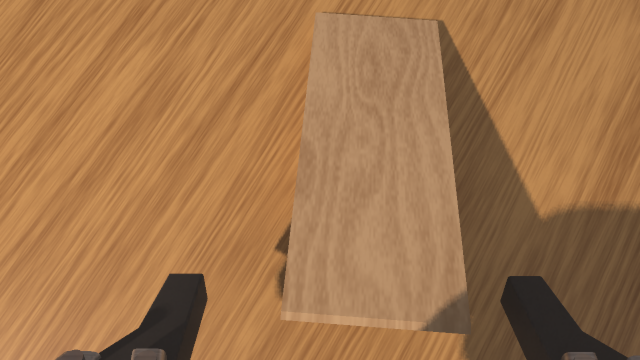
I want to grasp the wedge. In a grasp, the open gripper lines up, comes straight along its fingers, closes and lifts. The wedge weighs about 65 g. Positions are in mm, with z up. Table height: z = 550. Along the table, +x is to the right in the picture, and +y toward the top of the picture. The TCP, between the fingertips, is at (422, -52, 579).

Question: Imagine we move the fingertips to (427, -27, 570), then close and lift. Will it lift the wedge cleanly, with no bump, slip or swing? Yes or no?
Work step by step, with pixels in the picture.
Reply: Open fingertips: (235, 199) and (500, 201)
Their height above the table: 20 mm
Way in: clear.
The fingers overlap it by 30 mm from their tips.
Width at the pads: 47 mm
Once gripped, the pads press on it about 5° from head-on.
Weight: about 65 g
Center of mass: (370, 191)
The pads can hold that.
Answer: Yes
